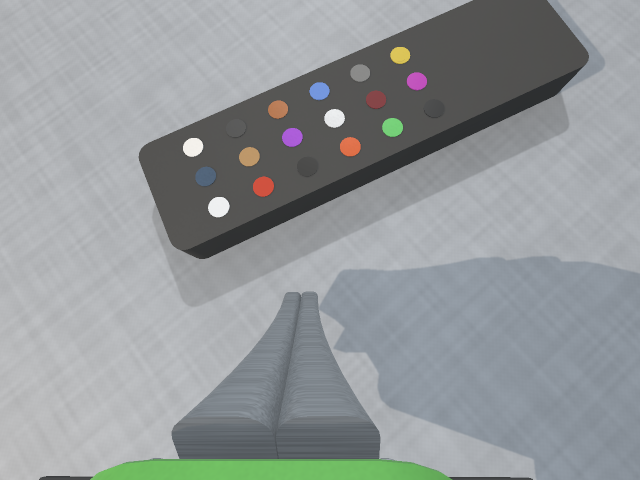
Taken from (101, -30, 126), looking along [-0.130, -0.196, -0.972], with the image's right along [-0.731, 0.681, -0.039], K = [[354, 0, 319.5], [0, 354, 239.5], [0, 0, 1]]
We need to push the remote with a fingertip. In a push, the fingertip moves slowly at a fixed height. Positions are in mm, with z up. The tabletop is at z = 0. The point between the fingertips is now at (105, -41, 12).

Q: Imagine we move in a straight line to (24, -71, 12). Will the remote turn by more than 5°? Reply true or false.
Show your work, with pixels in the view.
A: The push goes from (302, 306) to (410, 90).
In the view, it goes mostly up.
The center of mass is at (363, 118). Projected to the push's height, it's at (364, 112).
The push's line passes right of the center of mass.
Pushing up, right of the center of mass, turns it counterclockwise.
Answer: true
